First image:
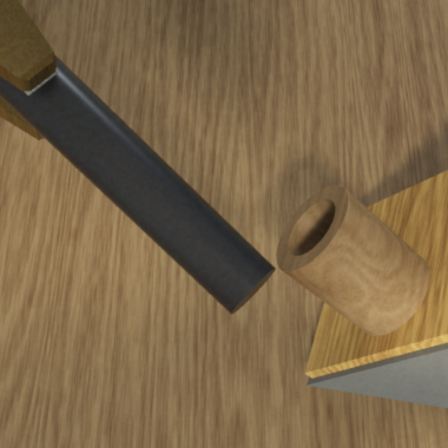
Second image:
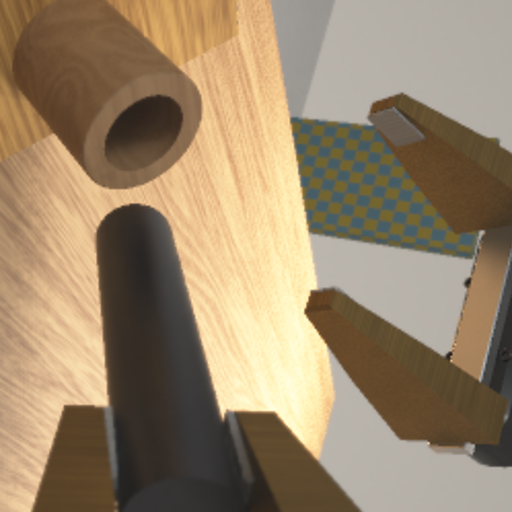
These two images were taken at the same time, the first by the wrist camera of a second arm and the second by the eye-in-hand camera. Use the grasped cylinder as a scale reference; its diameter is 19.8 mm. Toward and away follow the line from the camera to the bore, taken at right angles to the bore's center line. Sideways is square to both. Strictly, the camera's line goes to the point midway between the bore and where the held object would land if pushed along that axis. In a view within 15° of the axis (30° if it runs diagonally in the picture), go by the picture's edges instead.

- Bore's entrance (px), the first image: (311, 227)
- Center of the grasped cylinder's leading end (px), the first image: (253, 291)
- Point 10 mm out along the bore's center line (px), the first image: (288, 208)
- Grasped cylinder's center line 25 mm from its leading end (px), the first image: (192, 233)
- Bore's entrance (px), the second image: (143, 134)
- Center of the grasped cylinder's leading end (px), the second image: (133, 239)
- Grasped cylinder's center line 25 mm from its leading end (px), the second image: (141, 284)
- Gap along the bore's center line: 6 mm
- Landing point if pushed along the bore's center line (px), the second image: (121, 224)
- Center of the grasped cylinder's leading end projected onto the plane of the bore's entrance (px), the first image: (269, 302)

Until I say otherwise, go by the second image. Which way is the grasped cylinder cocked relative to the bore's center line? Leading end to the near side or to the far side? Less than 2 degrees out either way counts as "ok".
Far side

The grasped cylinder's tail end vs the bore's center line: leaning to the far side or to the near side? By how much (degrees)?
30 degrees to the near side

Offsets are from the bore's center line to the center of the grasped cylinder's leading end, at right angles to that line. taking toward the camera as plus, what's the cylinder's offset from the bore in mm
-21 mm

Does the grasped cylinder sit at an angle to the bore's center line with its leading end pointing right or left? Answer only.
Right
